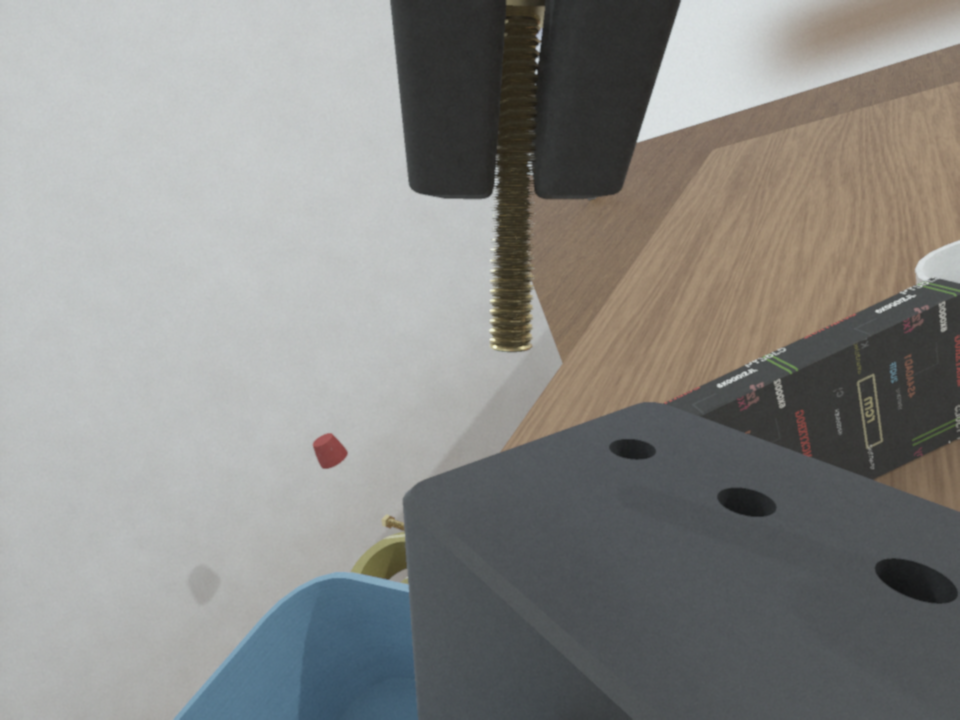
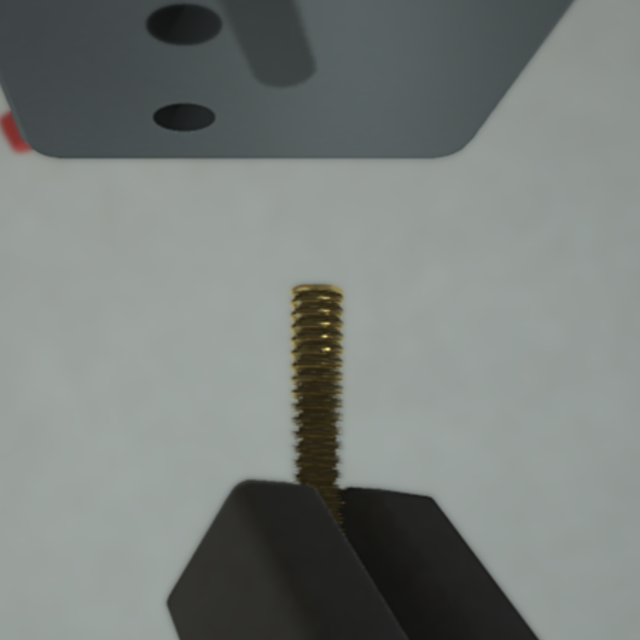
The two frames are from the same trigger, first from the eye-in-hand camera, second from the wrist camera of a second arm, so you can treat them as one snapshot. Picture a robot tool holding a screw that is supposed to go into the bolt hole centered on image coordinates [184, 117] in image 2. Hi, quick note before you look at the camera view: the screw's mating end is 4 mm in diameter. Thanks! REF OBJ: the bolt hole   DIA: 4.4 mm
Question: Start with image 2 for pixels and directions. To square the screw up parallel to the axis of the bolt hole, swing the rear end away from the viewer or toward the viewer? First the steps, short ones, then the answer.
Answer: Leading end at (317, 289)
10 mm back along its center line: (317, 437)
If it were straight, that would be at (327, 437)
The difference has a component of 0.7 px away from the viewer
At about 1.81 px/mm, that's 0.7 / 1.81 = 0.4 mm
Its rear end leans asin(0.4 / 10) = 2° that way, so its leading end points toward the viewer
So: Toward
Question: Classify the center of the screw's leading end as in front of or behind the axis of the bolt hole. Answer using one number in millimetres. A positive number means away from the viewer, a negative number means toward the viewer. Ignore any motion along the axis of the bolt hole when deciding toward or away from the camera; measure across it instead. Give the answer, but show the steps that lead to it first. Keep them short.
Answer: Image 2: leading end at (317, 289), bolt hole at (184, 117)
Image 1: leading end at (510, 347), bolt hole at (632, 448)
Let g be the gap along the axis, d the offset away from image 2's camera, and s the offset to the right in image 2
s ≈ 8.9 mm
In image 2 it looks 12.2 mm out along the axis: 0.89 g + 0.45 d - 0.04 s = 12.2
In image 1 it looks -11.1 mm across the axis (right is positive): -0.83 d - 0.56 s = -11.1
Solving: g = 10.4 mm, d = 7.4 mm
So: 7.4
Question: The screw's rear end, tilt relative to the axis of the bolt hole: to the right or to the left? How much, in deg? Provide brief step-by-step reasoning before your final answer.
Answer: Leading end at (317, 289)
10 mm back along its center line: (317, 437)
If it were straight, that would be at (327, 437)
The difference has a component of 9.8 px to the left
At about 15.22 px/mm, that's 9.8 / 15.22 = 0.6 mm
Its rear end leans asin(0.6 / 10) = 3° that way, so its leading end points to the right
So: 3 degrees left
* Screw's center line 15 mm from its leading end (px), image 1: (513, 172)
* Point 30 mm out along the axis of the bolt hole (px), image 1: (655, 106)
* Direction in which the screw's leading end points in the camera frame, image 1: [0.00, 0.97, 0.24]
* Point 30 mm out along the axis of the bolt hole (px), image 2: (184, 614)
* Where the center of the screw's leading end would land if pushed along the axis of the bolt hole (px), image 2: (308, 156)
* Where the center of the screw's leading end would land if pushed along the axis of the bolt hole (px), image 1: (511, 451)
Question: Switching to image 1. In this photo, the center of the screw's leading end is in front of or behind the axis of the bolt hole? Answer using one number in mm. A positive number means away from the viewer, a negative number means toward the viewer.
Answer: -2.0
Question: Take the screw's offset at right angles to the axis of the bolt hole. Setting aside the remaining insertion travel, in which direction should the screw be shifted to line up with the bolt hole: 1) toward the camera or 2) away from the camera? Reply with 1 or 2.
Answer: 2
